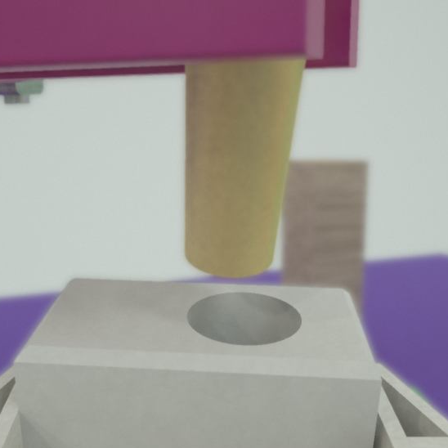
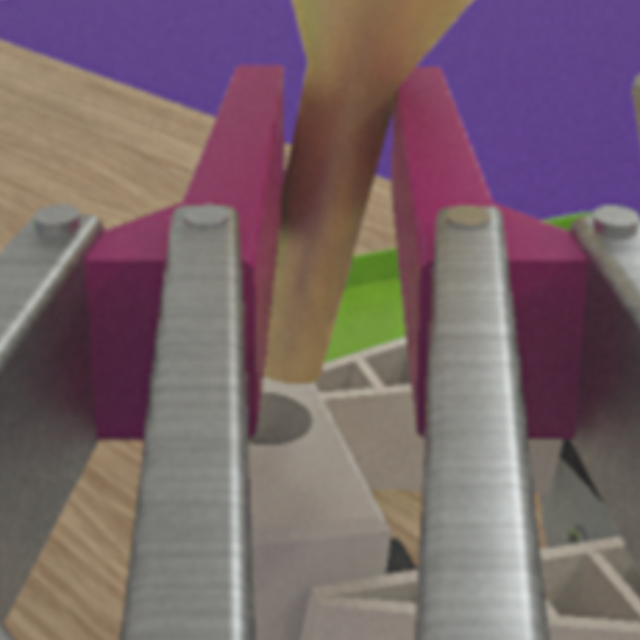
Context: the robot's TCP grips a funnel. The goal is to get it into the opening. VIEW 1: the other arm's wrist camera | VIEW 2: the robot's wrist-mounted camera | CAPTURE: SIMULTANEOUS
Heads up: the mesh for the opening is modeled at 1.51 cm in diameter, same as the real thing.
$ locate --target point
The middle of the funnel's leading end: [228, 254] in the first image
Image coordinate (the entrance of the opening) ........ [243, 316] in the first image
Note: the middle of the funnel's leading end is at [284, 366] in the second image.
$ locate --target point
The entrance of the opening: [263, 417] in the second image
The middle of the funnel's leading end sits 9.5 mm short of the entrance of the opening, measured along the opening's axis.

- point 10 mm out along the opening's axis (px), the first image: [246, 245]
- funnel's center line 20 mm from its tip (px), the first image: [242, 93]
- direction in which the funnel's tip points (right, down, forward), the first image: [-0.05, 0.87, 0.49]
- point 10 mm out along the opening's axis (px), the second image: [269, 357]
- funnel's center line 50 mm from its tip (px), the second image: [361, 42]
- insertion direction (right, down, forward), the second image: [-0.11, 0.97, 0.21]
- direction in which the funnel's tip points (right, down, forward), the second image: [-0.23, 0.97, 0.11]
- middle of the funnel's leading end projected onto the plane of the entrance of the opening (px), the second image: [278, 424]
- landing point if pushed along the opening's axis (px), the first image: [226, 322]
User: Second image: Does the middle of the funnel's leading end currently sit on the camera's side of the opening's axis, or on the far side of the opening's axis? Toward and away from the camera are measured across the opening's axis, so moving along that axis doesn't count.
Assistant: camera's side
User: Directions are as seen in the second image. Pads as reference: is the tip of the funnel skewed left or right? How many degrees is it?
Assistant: left, 13°
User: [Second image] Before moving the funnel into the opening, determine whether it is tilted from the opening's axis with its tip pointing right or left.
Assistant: left
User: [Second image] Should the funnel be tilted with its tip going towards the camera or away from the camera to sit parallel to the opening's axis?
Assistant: away
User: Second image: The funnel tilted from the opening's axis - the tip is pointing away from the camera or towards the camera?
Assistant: towards
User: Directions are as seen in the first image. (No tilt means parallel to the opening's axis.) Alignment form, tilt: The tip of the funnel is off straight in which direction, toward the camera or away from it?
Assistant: The tip is off straight by 8° away from the camera.
